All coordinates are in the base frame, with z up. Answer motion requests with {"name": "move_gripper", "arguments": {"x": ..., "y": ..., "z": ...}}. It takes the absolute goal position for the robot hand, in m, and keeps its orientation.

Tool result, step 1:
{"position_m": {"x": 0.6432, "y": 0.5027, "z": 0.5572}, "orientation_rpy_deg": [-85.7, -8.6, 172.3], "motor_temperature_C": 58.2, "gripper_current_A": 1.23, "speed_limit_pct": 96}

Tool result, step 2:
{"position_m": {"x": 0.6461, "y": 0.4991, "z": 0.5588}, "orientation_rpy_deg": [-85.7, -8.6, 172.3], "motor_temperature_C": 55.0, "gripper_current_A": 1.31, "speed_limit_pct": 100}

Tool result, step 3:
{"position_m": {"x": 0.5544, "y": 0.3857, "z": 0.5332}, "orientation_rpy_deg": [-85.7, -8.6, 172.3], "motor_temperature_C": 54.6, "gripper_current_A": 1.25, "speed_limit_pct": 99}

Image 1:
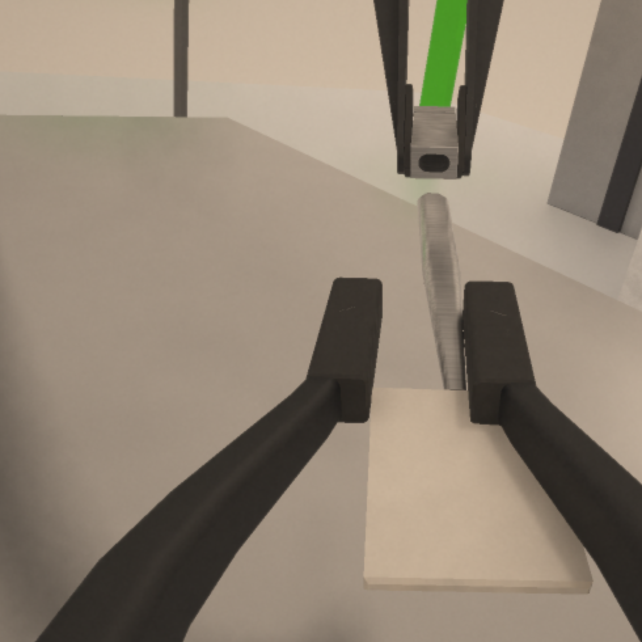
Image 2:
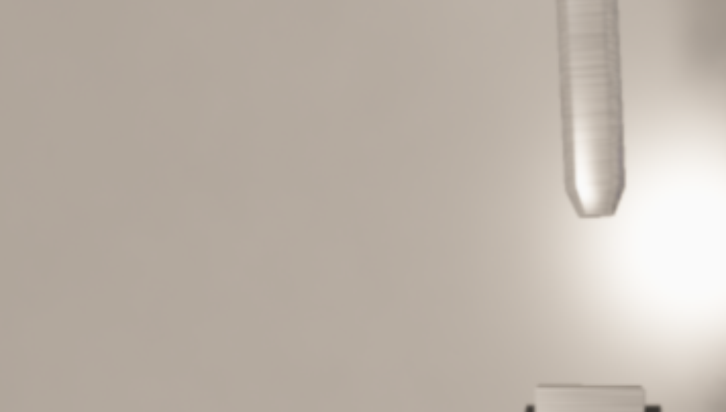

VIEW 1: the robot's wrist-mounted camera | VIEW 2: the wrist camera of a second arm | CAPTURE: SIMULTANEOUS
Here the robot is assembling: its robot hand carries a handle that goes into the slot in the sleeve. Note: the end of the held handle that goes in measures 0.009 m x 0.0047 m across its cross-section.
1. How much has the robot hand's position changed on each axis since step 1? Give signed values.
{"x": -0.0888, "y": -0.1170, "z": -0.0240}

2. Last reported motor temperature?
54.6 C
